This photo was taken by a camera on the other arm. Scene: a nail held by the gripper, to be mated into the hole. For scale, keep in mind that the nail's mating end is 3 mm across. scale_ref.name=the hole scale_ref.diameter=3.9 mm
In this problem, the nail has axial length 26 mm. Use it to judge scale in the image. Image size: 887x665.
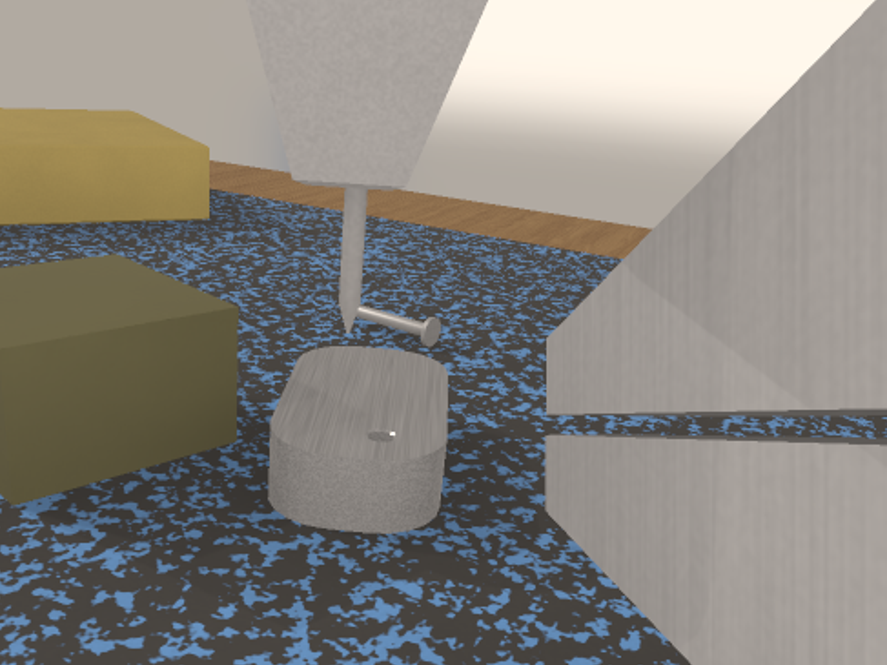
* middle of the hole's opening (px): (381, 435)
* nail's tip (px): (347, 333)
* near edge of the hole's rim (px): (380, 440)
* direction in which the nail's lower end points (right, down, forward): [-0.06, 0.92, 0.39]
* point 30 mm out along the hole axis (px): (398, 224)
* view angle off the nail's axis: 72 deg
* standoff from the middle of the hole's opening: 13.8 mm
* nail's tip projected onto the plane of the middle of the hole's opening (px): (342, 424)
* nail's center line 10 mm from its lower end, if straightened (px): (352, 262)
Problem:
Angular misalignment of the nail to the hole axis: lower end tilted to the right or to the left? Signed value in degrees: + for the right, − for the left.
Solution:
0
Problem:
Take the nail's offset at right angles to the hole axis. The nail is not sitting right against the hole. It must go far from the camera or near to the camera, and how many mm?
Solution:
Near to the camera, by 2.8 mm.
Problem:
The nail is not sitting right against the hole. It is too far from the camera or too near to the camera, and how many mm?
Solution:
Too far from the camera, by 2.8 mm.
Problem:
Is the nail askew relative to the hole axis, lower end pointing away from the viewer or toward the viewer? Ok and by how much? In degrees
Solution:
0 deg
